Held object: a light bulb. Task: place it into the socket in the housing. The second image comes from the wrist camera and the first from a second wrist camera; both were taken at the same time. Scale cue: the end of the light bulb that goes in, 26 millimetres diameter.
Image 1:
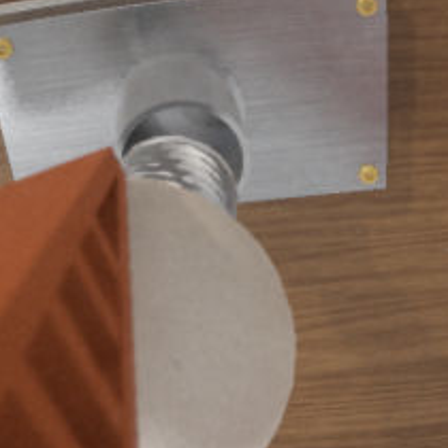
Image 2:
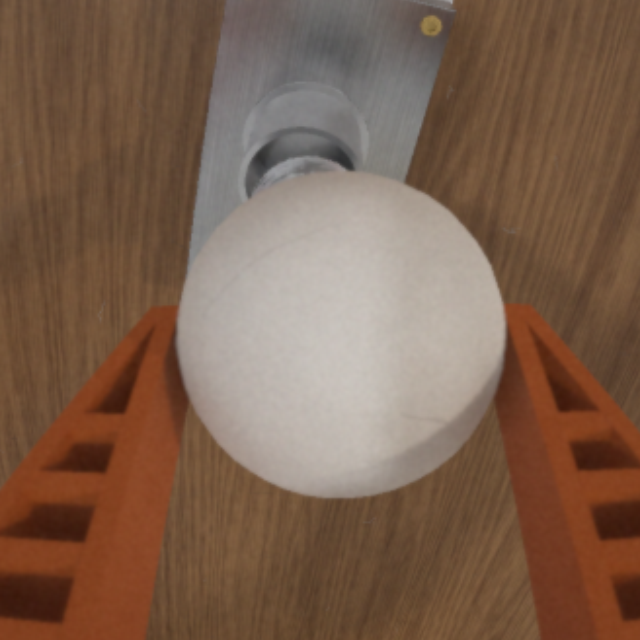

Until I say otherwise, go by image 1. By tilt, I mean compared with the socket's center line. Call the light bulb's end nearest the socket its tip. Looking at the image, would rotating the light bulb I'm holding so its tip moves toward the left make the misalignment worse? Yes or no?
No
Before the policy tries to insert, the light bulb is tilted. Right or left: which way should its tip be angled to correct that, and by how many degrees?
Left, 10 degrees
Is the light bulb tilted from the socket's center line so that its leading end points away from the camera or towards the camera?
Away
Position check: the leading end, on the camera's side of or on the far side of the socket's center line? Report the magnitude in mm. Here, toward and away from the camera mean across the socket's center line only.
Camera's side, 1.4 mm
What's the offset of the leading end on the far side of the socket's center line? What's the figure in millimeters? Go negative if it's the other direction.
-1.4
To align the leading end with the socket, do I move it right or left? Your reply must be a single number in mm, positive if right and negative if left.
+2.0
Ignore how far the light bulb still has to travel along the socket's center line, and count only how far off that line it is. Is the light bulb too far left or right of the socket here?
left
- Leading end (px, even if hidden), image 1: (175, 192)
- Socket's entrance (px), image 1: (182, 163)
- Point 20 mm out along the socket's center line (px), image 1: (187, 207)
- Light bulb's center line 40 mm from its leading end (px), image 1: (140, 293)
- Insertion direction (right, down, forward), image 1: [0.00, -0.64, 0.77]
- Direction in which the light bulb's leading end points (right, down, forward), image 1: [0.18, -0.57, 0.80]
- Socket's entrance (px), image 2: (301, 185)
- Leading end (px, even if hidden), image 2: (306, 209)
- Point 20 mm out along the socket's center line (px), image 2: (297, 225)
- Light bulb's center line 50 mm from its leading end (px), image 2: (336, 316)
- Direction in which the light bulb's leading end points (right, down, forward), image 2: [-0.13, -0.52, 0.85]
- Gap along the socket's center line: 15.8 mm
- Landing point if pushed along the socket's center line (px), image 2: (308, 179)
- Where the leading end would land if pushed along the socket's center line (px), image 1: (172, 158)
